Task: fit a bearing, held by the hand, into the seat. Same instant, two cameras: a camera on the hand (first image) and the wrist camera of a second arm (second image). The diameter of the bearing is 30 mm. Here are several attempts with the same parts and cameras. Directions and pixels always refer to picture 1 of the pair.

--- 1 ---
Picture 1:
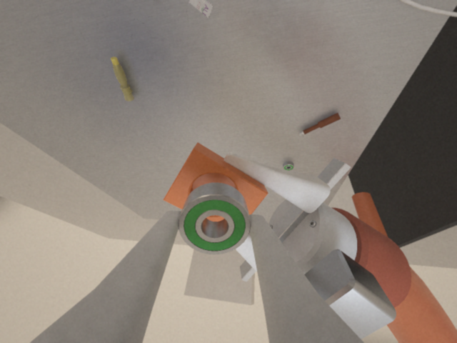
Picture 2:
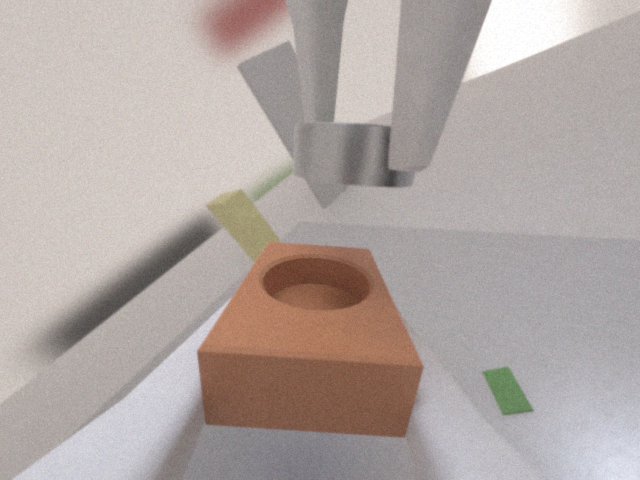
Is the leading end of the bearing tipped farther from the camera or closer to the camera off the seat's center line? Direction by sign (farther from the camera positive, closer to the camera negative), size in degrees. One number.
0
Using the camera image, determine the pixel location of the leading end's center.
(215, 211)
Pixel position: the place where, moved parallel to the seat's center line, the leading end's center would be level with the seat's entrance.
(217, 186)

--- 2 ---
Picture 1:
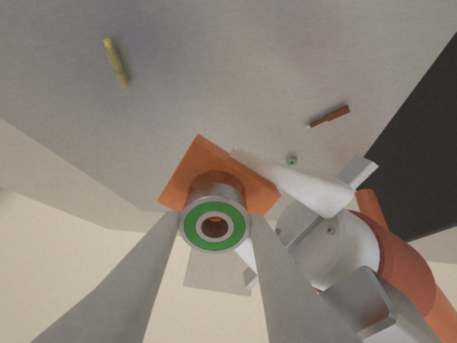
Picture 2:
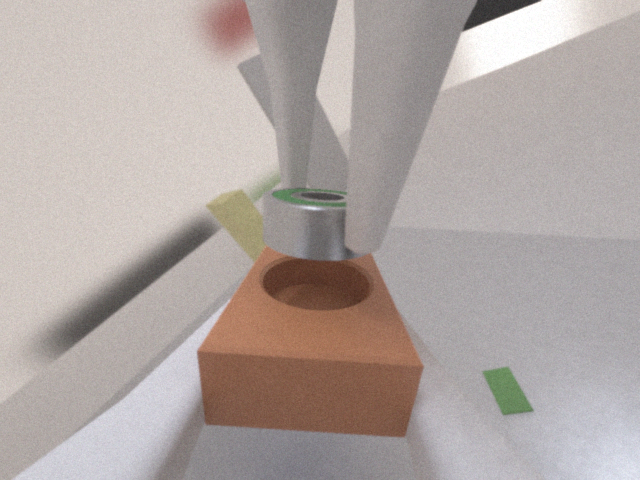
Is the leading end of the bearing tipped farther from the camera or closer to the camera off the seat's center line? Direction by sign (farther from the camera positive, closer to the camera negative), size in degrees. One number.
0
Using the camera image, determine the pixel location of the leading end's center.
(215, 211)
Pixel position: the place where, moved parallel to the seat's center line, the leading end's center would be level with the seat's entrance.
(216, 198)

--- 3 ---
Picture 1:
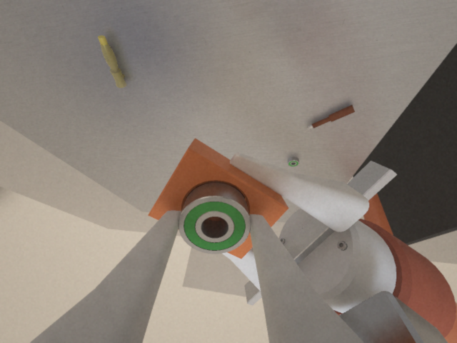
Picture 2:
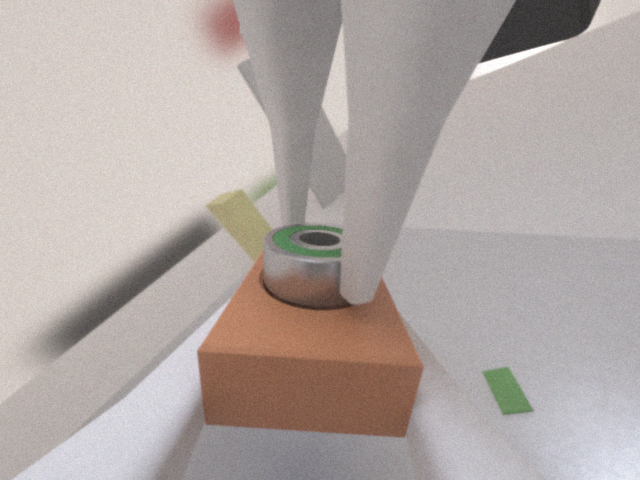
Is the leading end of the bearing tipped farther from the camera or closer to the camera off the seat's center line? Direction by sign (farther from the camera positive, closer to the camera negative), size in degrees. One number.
0
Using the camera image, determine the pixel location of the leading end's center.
(215, 211)
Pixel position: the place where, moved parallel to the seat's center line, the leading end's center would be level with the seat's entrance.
(215, 211)

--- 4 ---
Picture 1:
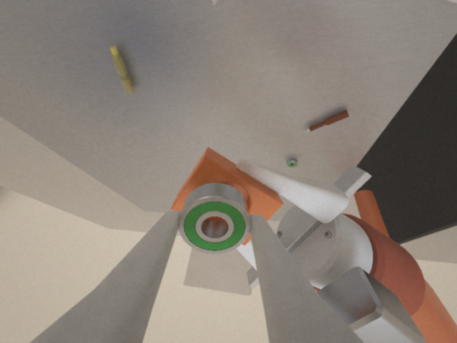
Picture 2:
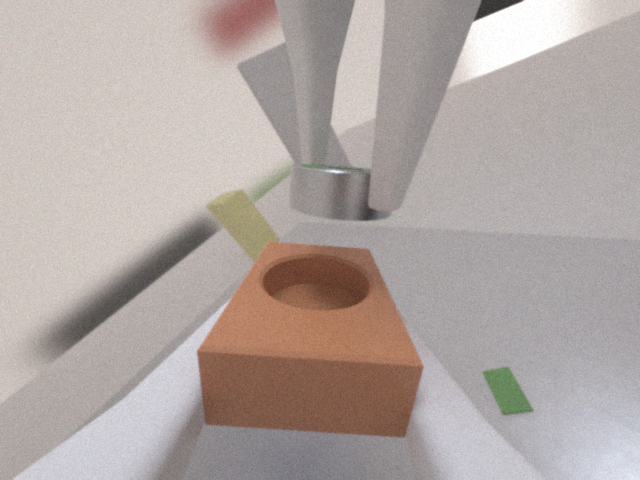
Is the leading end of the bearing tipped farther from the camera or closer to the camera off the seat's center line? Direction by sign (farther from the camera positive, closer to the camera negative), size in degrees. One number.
0
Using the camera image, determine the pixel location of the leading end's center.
(215, 211)
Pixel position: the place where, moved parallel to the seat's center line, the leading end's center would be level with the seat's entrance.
(217, 191)

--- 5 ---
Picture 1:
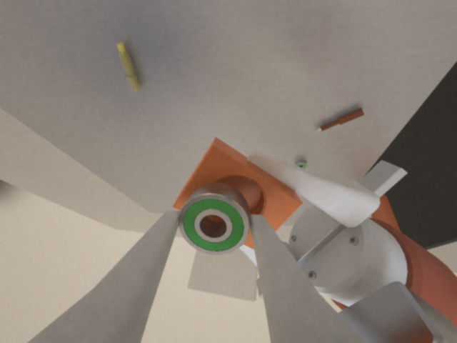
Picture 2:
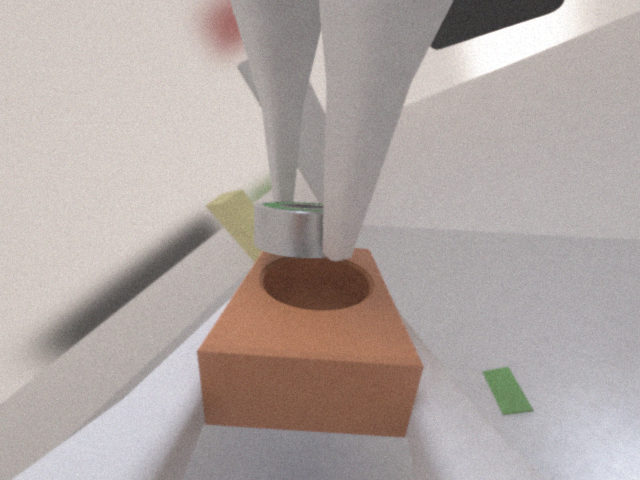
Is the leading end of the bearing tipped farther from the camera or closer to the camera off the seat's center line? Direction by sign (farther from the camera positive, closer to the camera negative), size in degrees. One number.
+3
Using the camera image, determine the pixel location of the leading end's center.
(217, 211)
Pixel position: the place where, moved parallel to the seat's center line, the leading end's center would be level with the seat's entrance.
(218, 203)

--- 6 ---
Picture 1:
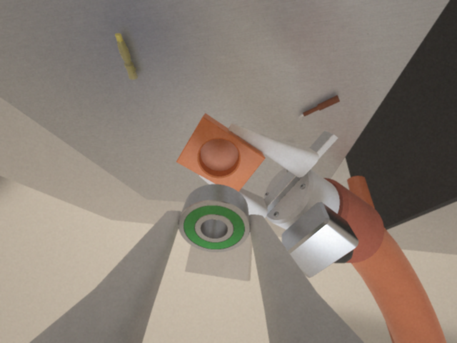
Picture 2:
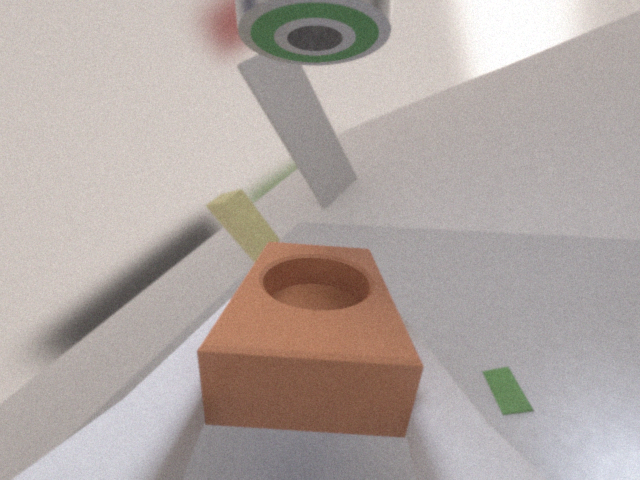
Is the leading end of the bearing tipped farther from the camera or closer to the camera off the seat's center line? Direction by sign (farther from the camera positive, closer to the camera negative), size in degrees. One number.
-4
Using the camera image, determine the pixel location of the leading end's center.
(216, 210)
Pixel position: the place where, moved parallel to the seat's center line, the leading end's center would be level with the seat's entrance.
(219, 164)
